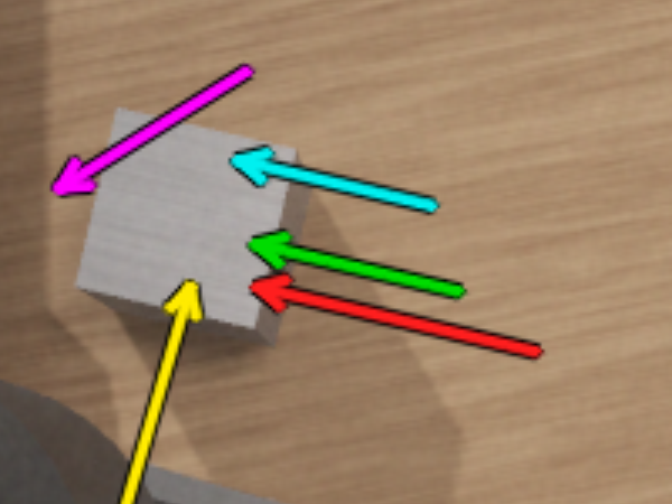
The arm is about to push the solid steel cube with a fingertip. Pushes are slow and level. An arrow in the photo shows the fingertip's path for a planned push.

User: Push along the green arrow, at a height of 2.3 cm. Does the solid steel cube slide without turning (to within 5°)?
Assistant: Yes
